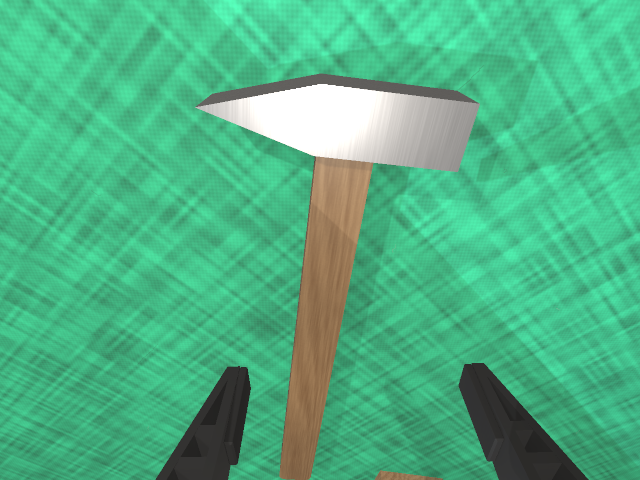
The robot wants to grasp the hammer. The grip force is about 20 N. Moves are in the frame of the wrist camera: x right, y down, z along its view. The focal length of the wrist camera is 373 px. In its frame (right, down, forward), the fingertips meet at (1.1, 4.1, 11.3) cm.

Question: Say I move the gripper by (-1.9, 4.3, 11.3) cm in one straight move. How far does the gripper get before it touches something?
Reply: All the way

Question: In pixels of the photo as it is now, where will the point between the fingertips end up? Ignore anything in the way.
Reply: (306, 378)

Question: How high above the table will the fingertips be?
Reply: 0.9 cm

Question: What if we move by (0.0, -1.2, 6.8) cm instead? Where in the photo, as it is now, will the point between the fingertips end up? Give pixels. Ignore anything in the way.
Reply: (341, 299)

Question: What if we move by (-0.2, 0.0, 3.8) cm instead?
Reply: (340, 341)

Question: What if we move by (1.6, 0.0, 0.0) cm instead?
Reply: (406, 375)

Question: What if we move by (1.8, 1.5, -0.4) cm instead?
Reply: (417, 431)

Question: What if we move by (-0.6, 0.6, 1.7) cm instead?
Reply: (334, 375)

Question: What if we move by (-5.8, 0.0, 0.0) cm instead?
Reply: (165, 375)

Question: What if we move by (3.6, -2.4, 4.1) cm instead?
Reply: (433, 282)

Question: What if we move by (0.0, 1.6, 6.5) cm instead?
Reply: (342, 358)
